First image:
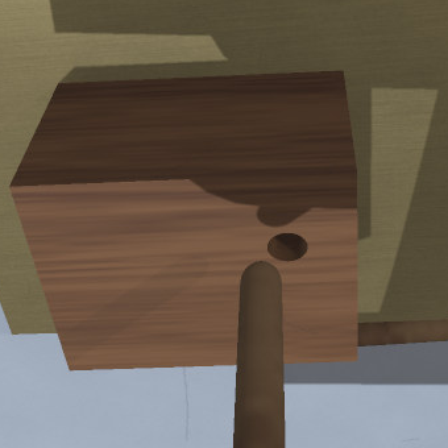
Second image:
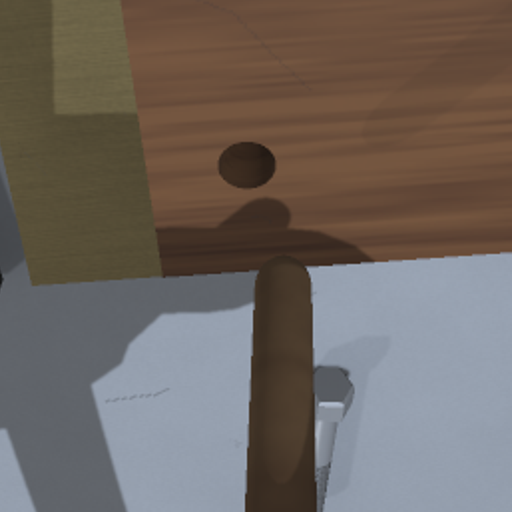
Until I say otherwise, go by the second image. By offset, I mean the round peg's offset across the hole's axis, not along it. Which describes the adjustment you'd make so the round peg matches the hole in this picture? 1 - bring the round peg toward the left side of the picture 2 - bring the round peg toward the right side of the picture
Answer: 1
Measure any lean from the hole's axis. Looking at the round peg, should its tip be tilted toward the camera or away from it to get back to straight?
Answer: away
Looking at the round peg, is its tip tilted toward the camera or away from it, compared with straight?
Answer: toward
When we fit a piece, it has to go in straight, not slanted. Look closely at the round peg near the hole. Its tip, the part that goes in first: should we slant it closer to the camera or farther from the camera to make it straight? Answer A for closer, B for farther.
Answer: B
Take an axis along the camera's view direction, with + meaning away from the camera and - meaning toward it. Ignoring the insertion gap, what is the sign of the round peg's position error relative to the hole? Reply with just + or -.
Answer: +
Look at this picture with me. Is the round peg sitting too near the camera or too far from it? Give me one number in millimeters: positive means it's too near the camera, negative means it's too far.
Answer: -6 mm
